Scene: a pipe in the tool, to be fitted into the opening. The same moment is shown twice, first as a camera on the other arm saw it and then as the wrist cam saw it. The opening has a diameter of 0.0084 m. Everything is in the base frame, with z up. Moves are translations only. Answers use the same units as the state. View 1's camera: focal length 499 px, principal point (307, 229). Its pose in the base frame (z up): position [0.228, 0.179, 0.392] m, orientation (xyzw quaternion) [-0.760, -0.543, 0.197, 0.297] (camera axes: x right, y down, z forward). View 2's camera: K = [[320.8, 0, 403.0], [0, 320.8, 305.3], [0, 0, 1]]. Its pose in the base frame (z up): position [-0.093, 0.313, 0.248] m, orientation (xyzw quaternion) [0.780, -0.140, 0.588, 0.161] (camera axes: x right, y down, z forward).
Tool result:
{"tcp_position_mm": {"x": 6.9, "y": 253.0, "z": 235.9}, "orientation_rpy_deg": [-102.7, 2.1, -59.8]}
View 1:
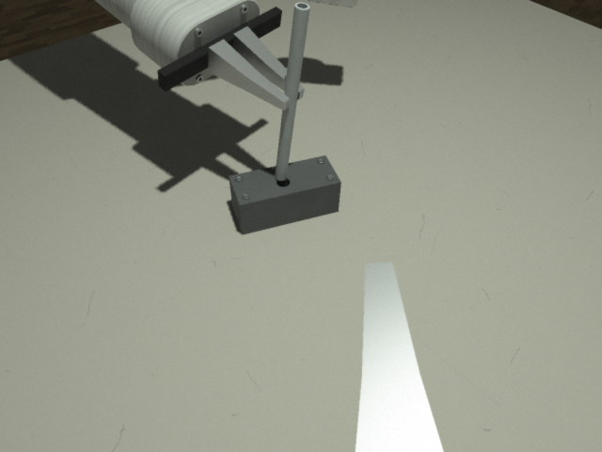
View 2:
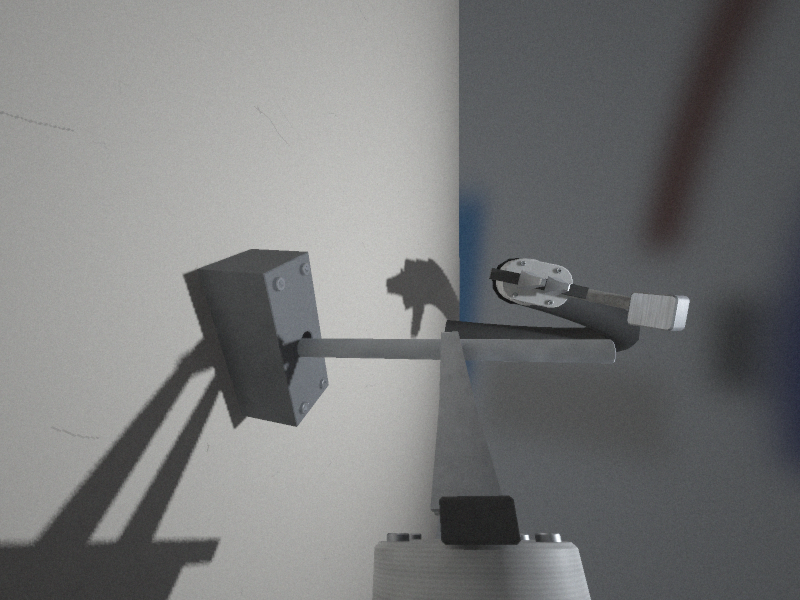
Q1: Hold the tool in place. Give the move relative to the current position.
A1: {"x": 0.0, "y": 0.0, "z": 0.0}
